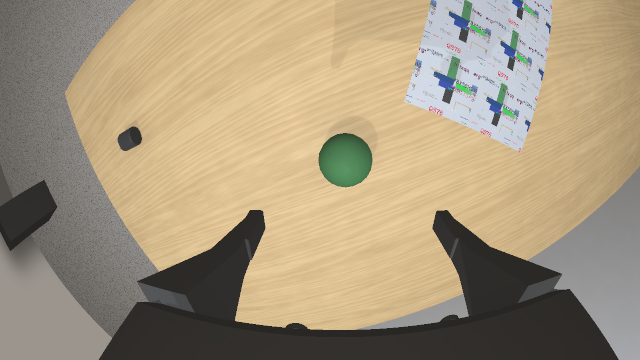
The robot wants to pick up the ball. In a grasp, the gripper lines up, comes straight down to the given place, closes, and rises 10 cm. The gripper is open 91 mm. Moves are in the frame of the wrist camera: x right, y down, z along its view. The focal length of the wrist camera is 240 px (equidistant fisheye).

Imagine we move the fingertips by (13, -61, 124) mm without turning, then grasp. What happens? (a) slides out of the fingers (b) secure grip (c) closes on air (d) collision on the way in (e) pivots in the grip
a

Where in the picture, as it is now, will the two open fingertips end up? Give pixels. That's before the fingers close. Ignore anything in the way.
(304, 141) and (390, 142)

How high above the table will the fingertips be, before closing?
40 mm

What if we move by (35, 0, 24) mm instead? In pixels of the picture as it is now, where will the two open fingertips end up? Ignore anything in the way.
(329, 214) and (462, 211)

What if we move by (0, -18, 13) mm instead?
(269, 184) and (424, 185)
